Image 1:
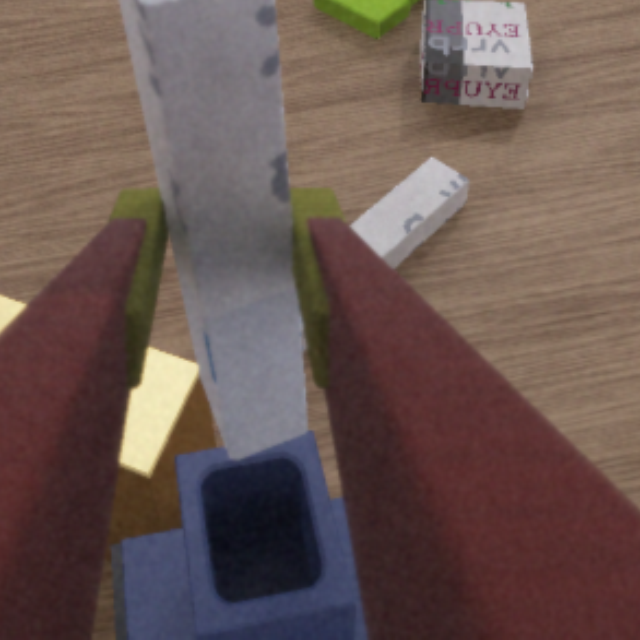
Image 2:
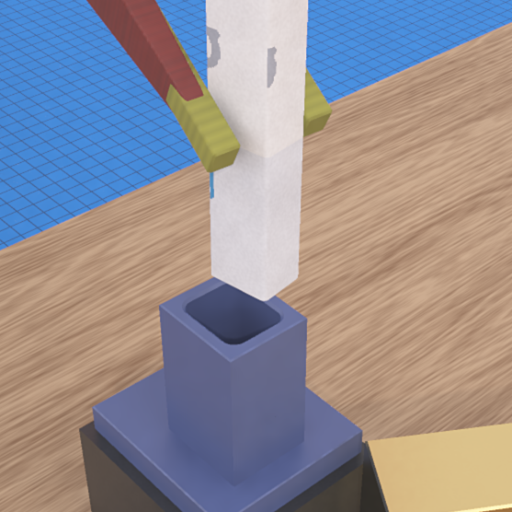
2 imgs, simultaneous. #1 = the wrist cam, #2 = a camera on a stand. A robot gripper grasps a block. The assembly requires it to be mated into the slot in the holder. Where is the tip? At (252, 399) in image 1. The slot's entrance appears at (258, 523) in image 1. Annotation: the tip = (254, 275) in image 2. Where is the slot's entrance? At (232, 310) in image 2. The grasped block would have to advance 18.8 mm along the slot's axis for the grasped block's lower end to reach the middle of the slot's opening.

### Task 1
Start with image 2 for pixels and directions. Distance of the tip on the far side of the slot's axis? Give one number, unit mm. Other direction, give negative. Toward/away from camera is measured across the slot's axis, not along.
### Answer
-10
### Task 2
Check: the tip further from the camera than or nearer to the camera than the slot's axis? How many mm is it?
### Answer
Nearer, 10 mm
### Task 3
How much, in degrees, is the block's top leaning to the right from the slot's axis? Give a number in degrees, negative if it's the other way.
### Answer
1
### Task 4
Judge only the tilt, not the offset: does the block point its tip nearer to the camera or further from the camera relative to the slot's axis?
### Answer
Nearer
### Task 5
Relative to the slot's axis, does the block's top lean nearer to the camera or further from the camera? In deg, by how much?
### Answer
Further, 2°
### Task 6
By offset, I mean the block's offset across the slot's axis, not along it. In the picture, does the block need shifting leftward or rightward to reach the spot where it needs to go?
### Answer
It needs shifting leftward.
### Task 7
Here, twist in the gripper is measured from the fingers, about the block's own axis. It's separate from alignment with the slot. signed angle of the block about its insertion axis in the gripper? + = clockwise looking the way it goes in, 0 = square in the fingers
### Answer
-19°
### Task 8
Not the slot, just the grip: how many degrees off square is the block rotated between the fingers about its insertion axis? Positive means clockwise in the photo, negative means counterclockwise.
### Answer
-19°
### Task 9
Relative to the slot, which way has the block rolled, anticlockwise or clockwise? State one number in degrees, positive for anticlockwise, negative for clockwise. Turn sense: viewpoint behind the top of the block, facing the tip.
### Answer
10
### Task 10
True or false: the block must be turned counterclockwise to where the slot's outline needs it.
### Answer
False
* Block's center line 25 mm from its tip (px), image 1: (238, 309)
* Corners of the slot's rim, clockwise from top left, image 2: (179, 304), (233, 277), (286, 316), (232, 346)
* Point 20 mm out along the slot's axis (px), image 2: (231, 247)
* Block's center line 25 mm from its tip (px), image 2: (255, 185)
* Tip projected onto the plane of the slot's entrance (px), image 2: (255, 335)
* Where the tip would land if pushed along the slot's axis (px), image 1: (257, 457)
